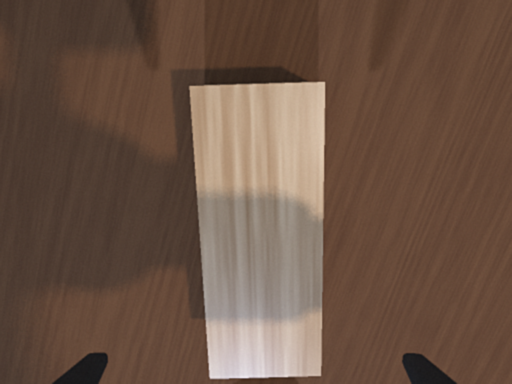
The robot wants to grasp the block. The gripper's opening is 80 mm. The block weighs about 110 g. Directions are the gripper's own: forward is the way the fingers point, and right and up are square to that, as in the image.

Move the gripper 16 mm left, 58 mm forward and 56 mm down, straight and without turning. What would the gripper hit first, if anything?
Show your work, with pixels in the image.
Path of the gripper's tip: (255, 358) to (219, 381)
Height above the table: 77 mm to 19 mm
Nothing is in the way.
Answer: Nothing
